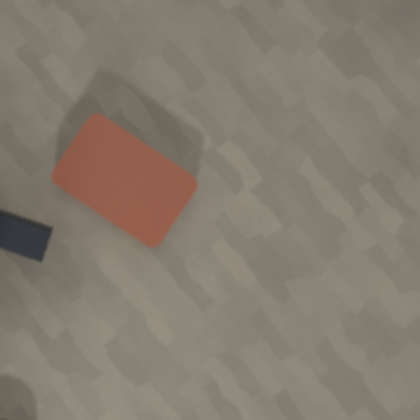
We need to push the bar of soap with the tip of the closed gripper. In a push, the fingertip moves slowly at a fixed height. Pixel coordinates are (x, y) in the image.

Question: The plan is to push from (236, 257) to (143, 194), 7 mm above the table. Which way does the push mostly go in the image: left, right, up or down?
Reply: left

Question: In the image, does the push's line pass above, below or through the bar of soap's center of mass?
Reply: Through it

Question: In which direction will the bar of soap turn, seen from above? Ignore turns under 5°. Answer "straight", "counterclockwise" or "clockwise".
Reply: straight
